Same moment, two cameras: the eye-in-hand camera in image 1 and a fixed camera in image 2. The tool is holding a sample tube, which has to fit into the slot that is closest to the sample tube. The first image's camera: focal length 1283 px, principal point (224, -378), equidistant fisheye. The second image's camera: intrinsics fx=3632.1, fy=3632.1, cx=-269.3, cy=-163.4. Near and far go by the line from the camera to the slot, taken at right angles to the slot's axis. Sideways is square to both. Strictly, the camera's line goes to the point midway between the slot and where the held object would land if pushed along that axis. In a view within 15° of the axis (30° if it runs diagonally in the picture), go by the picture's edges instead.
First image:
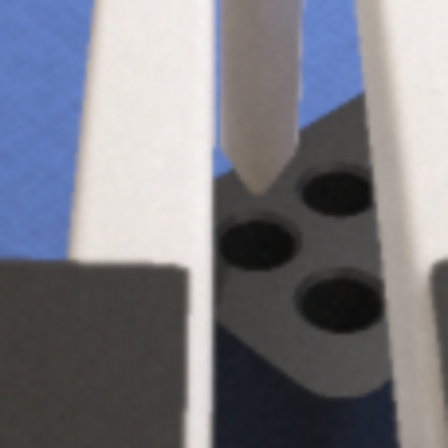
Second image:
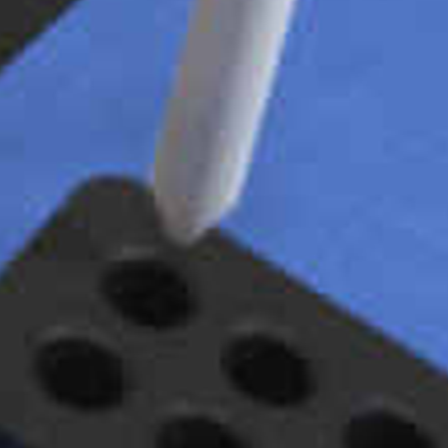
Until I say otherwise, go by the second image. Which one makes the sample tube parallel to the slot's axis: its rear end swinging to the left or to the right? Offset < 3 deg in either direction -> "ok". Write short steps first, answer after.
Tip at (180, 236)
30 mm back along its center line: (228, 59)
If it were straight, that would be at (257, 56)
The difference has a component of 26.0 px to the left
At about 9.32 px/mm, that's 26.0 / 9.32 = 2.8 mm
Its rear end leans asin(2.8 / 30) = 5° that way, so its tip points to the right
So: right
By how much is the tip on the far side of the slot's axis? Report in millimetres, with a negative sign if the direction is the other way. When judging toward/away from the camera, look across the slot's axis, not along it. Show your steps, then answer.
The second image: tip at (180, 236), slot at (150, 287)
The first image: tip at (258, 187), slot at (256, 240)
Let g be the gap along the axis, d the offset away from the second image's camera, and s the offset to the right in the second image
s ≈ 0.9 mm
In the second image it looks 6.7 mm out along the axis: 0.7 g + 0.72 d = 6.7
In the first image it looks 0.0 mm across the axis (right is positive): -0.83 d + 0.56 s = 0.0
Solving: g = 8.9 mm, d = 0.6 mm
So: 0.6
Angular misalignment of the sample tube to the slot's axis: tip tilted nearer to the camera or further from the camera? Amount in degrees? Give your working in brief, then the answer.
Tip at (180, 236)
30 mm back along its center line: (228, 59)
If it were straight, that would be at (257, 56)
The difference has a component of 12.6 px nearer to the camera
At about 6.15 px/mm, that's 12.6 / 6.15 = 2.0 mm
Its rear end leans asin(2.0 / 30) = 4° that way, so its tip points further from the camera
So: further, 4 deg
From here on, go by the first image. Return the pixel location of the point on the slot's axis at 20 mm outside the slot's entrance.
(258, 129)
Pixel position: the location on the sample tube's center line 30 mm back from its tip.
(261, 21)
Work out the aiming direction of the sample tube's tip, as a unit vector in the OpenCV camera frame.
[0.00, 0.92, 0.38]
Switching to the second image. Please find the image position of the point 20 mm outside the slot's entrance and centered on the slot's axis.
(199, 172)
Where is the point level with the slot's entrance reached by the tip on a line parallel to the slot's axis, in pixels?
(158, 287)
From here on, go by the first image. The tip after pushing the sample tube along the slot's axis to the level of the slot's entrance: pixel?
(257, 235)
